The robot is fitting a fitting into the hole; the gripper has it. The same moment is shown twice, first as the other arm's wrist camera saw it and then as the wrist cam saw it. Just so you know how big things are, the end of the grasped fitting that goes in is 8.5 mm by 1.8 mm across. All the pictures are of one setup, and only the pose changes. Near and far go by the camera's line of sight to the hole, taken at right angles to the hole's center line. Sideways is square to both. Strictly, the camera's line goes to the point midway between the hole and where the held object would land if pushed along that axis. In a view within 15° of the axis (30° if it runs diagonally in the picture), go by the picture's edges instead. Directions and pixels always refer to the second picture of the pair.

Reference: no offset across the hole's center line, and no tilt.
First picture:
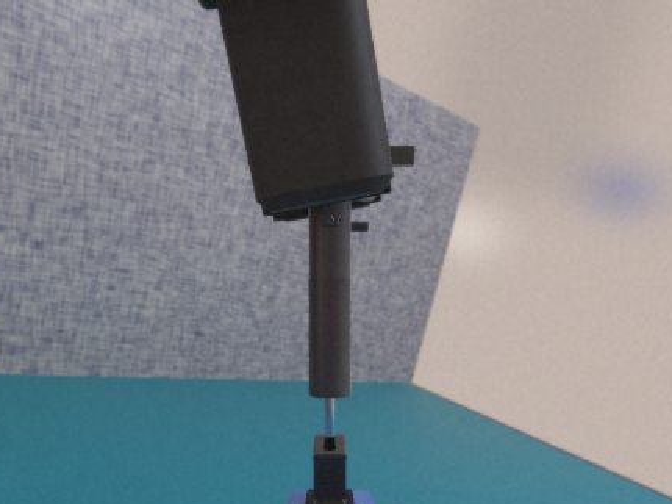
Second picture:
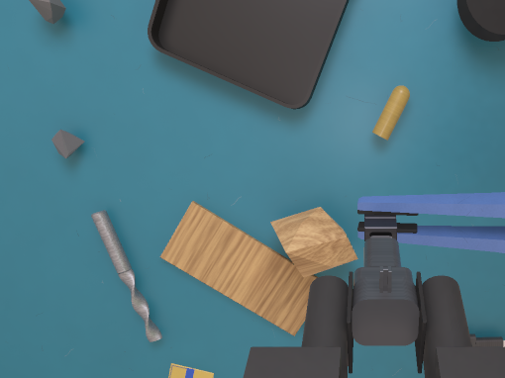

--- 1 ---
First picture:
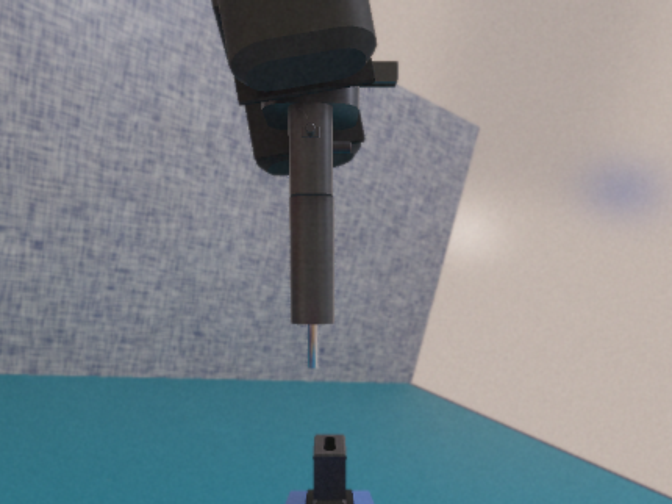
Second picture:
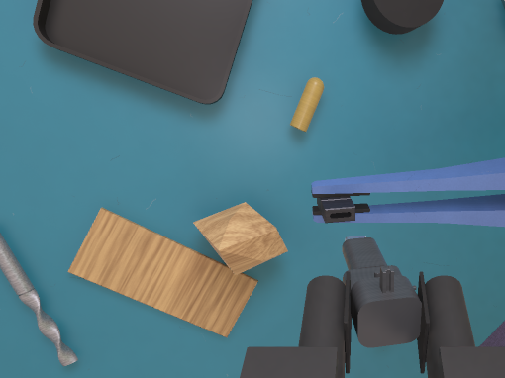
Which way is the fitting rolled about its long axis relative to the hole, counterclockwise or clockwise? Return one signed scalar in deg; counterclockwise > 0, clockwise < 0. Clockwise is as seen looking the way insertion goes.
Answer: 1
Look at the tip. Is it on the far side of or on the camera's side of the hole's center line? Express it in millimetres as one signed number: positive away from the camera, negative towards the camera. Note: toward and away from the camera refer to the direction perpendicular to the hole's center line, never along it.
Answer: 4
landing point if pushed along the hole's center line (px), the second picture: (346, 221)
